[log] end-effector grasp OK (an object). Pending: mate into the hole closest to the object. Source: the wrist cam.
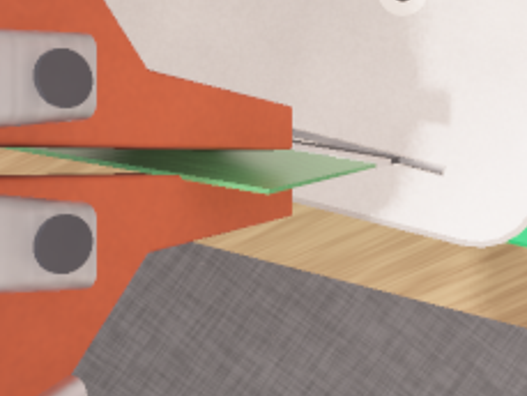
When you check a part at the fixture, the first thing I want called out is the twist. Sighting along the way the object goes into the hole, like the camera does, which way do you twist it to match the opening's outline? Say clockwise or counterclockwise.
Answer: clockwise

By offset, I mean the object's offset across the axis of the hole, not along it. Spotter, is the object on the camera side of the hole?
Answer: No

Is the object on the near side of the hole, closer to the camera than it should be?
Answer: No

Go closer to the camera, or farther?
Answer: Closer.

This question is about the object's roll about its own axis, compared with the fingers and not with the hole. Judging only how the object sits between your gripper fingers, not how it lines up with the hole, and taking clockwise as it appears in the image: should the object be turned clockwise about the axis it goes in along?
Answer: No

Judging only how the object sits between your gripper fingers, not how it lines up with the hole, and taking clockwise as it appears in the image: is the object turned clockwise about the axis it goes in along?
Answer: Yes

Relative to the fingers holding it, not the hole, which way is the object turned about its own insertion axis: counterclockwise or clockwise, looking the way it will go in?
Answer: Clockwise

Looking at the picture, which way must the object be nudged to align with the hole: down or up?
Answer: Down

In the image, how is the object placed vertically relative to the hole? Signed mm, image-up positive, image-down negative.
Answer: +1.3 mm

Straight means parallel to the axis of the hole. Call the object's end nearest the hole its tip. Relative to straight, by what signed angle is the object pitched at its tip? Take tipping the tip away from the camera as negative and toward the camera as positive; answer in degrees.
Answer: +6°

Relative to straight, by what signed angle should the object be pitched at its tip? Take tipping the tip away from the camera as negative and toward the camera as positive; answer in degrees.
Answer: -6°

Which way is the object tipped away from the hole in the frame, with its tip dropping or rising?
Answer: rising
